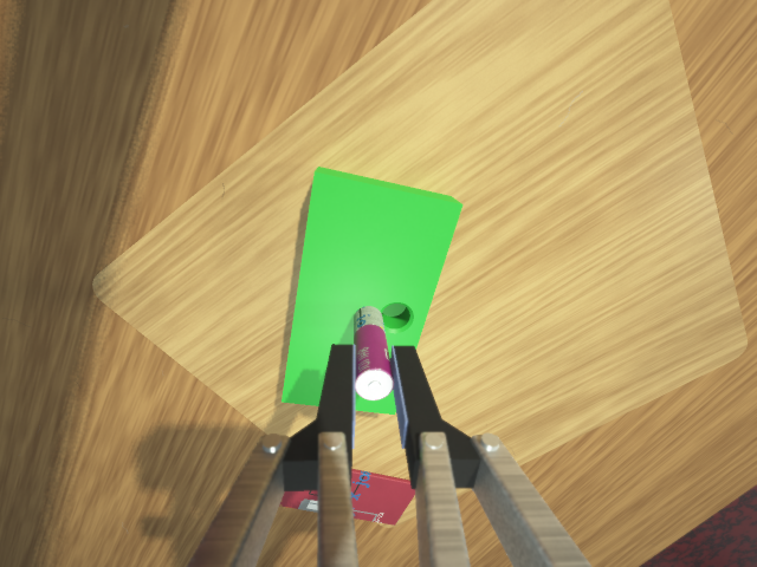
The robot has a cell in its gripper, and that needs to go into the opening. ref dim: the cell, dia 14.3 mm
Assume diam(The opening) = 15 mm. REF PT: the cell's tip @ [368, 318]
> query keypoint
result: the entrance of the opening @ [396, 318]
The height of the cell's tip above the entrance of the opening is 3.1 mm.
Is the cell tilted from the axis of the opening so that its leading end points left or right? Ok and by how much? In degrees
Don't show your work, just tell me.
left, 0.3°
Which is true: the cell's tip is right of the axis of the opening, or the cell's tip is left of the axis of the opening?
left
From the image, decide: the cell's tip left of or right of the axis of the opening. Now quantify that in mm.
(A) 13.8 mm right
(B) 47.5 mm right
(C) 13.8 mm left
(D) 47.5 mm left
C
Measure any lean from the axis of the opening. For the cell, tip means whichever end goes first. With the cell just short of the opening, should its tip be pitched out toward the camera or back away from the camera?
Out toward the camera
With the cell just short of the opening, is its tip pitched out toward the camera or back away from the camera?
Back away from the camera
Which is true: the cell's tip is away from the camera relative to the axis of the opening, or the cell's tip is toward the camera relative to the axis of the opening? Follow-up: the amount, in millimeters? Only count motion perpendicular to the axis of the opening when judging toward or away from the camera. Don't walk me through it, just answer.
toward, 4.2 mm
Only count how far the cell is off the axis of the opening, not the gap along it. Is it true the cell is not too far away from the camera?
Yes
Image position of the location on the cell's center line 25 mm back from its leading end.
[370, 346]
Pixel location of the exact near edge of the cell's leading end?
[365, 305]
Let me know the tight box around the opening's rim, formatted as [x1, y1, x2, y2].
[381, 305, 410, 330]
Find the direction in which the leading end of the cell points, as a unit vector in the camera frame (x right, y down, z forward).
[-0.07, -0.38, 0.92]
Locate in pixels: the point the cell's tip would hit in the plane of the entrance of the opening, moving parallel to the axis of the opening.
[367, 315]
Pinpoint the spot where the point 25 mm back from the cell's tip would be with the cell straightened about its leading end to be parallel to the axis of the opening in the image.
[370, 348]
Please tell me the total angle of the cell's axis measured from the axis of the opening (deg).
2.3°
